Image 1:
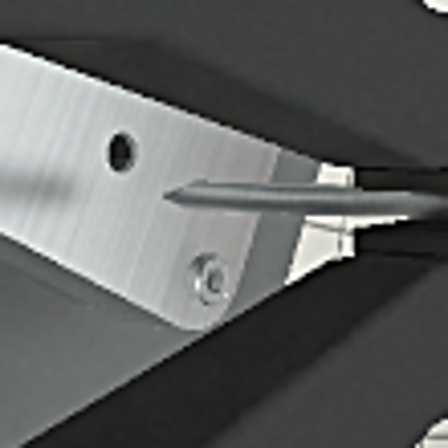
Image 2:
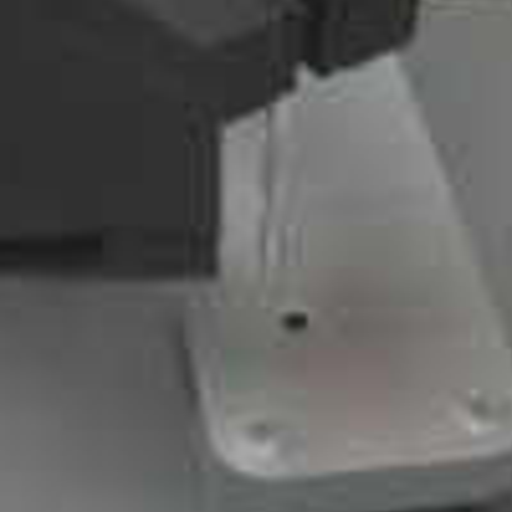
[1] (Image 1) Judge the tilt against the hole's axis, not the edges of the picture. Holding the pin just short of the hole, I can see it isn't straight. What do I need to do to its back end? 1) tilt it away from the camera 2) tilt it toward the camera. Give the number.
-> 1
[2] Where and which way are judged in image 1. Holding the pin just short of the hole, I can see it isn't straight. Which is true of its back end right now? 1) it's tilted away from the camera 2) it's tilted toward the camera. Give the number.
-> 2
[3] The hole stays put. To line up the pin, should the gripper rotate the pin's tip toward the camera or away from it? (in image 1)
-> Rotate the tip 5° toward the camera.
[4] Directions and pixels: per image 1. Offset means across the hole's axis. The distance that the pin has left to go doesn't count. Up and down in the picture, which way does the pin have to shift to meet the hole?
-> Up
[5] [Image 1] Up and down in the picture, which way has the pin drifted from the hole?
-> Down
